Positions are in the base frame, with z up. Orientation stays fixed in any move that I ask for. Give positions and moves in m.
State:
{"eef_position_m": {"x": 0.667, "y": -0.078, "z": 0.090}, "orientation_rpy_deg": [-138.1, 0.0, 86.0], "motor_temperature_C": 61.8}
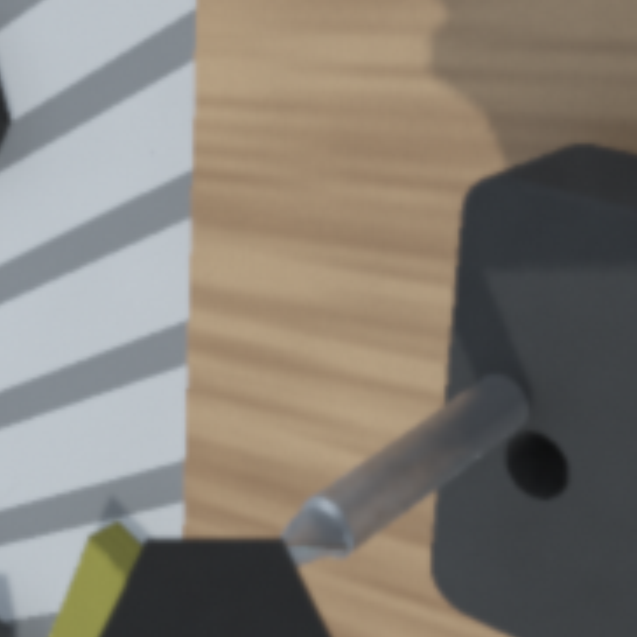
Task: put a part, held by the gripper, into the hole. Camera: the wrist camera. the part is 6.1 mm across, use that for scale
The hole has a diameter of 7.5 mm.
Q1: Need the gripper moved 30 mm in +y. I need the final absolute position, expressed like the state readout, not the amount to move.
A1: {"x": 0.667, "y": -0.048, "z": 0.090}

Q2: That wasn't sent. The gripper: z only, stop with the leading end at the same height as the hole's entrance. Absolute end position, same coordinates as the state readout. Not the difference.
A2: {"x": 0.667, "y": -0.078, "z": 0.090}
